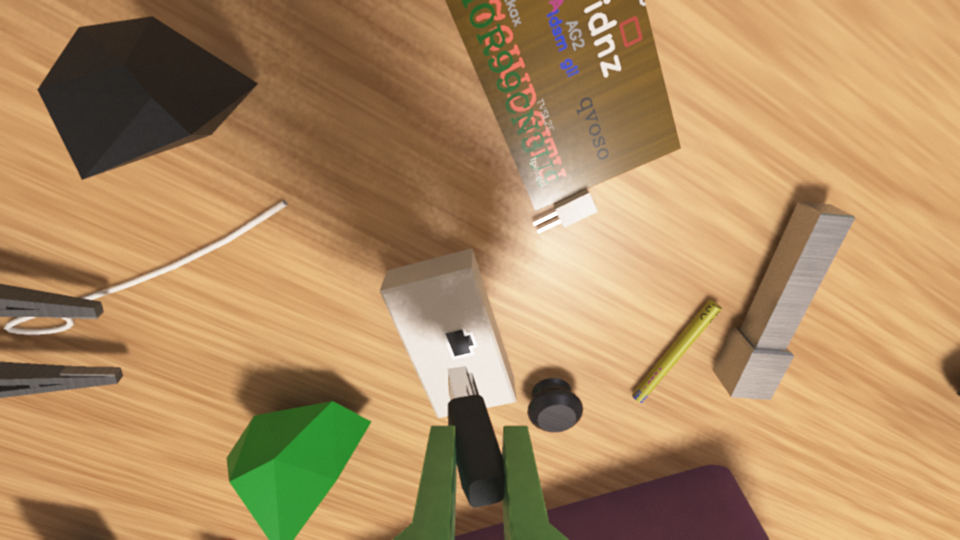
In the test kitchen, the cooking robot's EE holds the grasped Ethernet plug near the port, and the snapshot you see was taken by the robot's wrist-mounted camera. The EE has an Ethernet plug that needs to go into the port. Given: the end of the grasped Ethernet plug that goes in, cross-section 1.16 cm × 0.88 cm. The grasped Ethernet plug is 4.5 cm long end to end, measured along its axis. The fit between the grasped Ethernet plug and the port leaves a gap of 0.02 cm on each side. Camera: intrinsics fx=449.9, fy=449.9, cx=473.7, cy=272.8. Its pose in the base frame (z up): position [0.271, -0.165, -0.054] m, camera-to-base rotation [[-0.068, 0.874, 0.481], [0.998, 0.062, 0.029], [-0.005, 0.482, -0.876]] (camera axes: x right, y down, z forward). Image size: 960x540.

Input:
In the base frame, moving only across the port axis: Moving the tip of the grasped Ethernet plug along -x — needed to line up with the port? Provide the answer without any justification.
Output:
Yes
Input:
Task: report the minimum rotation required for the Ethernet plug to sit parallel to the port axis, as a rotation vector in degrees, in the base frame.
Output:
[13, 0, 0]
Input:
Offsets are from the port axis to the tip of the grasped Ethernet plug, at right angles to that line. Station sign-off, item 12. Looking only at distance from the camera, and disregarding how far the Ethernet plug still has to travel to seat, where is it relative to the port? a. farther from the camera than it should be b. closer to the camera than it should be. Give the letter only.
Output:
a
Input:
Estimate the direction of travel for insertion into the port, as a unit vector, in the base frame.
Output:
[0.00, 0.00, -1.00]
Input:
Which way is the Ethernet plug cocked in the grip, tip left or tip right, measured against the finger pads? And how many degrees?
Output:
Left, 12°
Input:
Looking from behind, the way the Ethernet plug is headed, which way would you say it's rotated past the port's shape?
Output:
Clockwise.
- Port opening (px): (458, 343)
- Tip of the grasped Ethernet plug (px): (457, 379)
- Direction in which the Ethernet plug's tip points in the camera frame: [-0.21, -0.48, 0.85]
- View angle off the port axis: 38°
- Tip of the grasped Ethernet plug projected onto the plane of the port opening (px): (459, 344)
